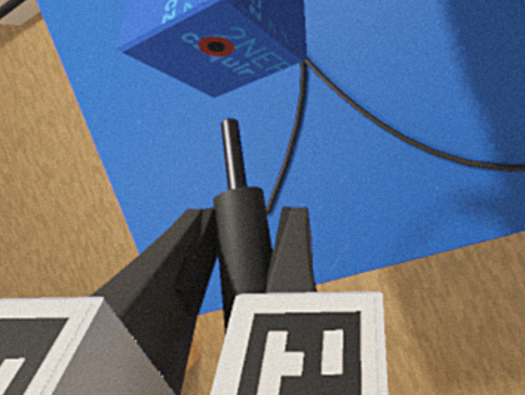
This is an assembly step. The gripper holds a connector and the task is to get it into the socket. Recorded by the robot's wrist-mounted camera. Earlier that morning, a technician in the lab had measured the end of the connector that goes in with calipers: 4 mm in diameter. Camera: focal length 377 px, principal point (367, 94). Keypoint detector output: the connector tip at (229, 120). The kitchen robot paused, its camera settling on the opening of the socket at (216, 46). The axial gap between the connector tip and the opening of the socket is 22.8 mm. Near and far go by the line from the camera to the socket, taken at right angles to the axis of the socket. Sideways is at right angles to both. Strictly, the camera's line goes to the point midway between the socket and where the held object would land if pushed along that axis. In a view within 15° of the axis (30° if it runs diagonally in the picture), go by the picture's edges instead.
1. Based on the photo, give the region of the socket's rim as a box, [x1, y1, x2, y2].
[207, 41, 225, 52]

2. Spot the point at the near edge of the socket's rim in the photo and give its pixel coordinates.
(216, 41)

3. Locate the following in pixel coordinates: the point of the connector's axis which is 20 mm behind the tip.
(239, 204)

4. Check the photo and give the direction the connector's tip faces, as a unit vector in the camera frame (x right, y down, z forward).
[-0.28, -0.84, 0.47]

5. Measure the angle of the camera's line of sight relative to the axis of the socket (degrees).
54

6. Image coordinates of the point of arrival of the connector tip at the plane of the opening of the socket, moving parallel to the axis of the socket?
(234, 42)

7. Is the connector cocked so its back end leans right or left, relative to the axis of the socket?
Right

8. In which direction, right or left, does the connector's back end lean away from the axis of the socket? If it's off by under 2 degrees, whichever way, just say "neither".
Right

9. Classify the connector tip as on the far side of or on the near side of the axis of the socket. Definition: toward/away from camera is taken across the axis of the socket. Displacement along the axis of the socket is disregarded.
Near side

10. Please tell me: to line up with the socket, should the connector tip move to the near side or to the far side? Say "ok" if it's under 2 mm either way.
Far side
